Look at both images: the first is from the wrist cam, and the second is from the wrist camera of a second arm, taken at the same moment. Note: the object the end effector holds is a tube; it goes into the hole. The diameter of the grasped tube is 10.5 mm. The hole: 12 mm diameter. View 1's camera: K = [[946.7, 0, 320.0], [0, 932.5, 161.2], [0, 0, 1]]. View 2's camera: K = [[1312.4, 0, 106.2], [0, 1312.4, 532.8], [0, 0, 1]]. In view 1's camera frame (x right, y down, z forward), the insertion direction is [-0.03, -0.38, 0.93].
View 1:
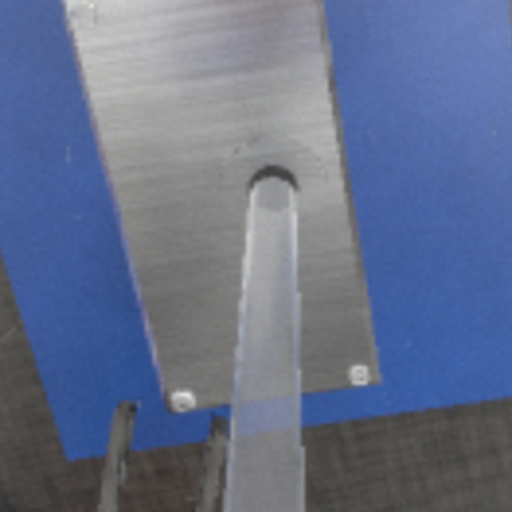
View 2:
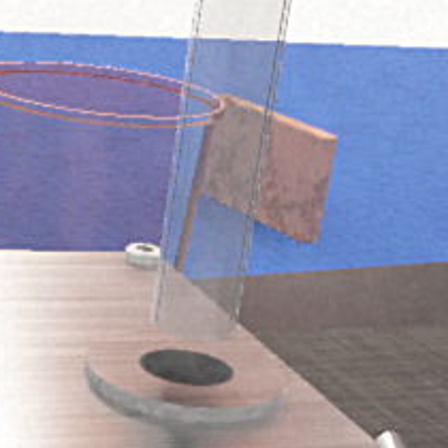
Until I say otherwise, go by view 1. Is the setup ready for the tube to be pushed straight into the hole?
Yes. It's lined up and straight, so slide it straight in.
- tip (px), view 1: [272, 198]
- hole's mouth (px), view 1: [273, 188]
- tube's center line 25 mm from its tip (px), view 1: [271, 247]
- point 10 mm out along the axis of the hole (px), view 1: [272, 206]
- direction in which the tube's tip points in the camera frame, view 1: [-0.03, -0.38, 0.93]
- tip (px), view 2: [192, 325]
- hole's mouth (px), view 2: [186, 367]
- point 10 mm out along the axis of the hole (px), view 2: [198, 290]
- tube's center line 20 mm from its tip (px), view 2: [218, 162]
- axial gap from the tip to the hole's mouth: 5 mm
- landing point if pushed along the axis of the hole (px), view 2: [186, 367]
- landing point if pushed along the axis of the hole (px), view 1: [273, 188]
